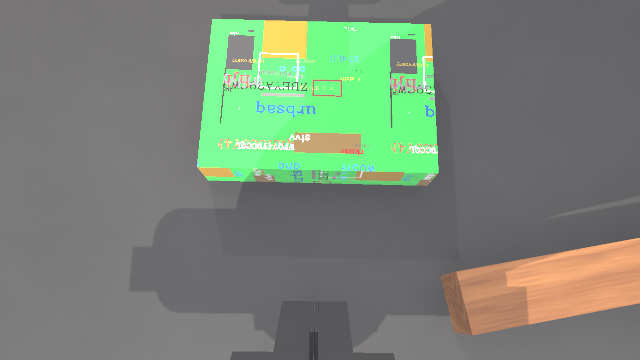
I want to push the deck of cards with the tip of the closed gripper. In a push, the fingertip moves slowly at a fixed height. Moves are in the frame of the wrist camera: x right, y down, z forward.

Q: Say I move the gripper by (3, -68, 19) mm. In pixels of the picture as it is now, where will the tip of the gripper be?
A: (322, 145)

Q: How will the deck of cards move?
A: It slides along with almost no turn.
